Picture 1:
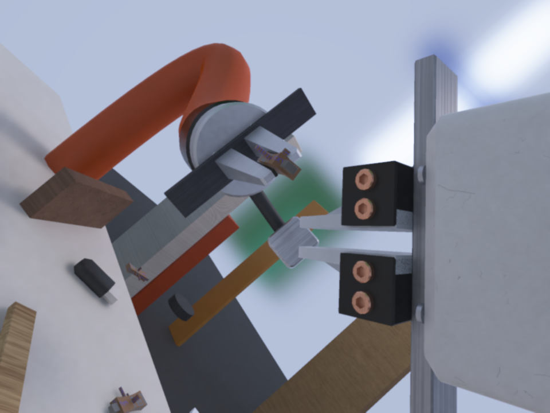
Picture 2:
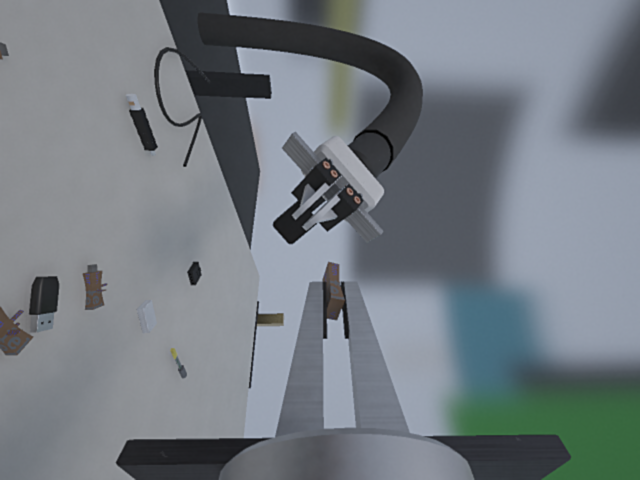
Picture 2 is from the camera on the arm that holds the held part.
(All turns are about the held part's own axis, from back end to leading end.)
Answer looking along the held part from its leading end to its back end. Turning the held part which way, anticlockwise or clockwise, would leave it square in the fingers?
Clockwise
